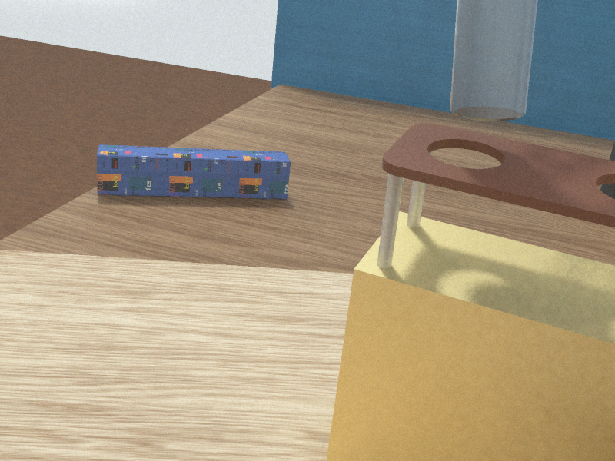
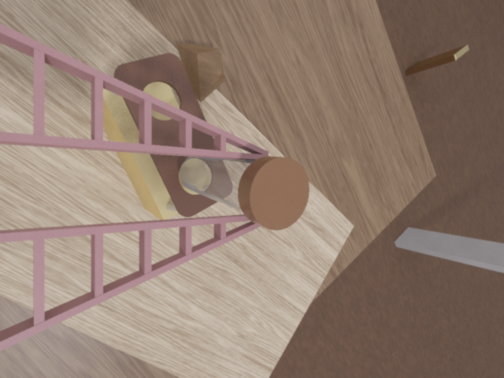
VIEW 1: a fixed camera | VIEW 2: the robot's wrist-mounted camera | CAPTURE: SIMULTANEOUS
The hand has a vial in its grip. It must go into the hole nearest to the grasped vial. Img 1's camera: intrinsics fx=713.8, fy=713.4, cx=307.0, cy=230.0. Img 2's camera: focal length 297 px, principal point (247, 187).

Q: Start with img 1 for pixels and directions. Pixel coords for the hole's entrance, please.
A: (466, 153)
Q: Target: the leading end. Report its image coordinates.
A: (487, 113)
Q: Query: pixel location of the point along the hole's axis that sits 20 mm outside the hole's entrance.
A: (476, 94)
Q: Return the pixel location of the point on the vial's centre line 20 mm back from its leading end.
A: (492, 49)
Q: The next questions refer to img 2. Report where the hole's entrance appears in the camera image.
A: (196, 176)
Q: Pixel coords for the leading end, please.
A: (197, 172)
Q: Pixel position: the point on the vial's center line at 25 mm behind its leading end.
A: (213, 176)
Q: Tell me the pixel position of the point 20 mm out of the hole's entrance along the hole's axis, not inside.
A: (209, 175)
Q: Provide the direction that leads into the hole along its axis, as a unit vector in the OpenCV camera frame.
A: [-0.53, 0.00, 0.85]
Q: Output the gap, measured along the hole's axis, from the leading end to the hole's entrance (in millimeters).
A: 13
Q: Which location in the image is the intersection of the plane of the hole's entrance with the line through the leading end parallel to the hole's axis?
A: (189, 173)
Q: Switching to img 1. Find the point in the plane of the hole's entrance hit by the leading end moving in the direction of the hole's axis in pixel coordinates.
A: (479, 151)
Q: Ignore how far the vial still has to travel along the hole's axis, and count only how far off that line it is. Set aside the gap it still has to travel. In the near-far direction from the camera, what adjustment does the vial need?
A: Move it nearer the camera.
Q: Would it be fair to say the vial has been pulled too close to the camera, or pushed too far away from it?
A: pushed
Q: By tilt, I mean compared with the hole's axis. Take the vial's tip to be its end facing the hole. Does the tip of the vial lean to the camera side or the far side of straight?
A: It leans to the camera side, by 5°.
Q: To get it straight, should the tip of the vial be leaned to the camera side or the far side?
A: Lean it 5° to the far side.
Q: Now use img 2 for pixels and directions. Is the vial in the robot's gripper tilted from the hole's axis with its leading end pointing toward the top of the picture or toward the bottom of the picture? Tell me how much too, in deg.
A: 8° up
